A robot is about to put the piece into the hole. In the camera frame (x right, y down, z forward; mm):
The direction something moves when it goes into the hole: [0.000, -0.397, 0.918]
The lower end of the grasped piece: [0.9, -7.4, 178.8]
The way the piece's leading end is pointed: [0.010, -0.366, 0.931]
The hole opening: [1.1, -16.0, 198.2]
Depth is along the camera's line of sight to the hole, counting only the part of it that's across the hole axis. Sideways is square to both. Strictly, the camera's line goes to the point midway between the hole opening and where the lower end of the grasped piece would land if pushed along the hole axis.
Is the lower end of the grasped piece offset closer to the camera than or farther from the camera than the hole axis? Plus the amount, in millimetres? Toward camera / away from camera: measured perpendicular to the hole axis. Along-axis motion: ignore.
farther, 0.1 mm

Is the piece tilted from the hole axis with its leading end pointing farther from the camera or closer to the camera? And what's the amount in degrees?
farther, 2°

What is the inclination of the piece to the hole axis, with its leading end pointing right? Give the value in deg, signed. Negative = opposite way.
1
